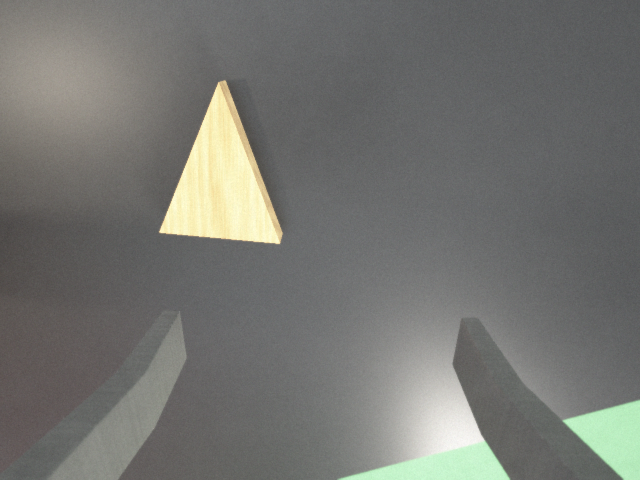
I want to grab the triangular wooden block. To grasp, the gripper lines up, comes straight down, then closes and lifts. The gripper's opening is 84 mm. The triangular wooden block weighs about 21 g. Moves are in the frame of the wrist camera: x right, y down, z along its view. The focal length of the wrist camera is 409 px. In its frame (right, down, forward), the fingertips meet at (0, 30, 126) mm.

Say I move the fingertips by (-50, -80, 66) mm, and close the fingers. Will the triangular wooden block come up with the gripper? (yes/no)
no

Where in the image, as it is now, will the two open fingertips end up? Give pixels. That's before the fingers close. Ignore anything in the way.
(123, 131) and (302, 135)
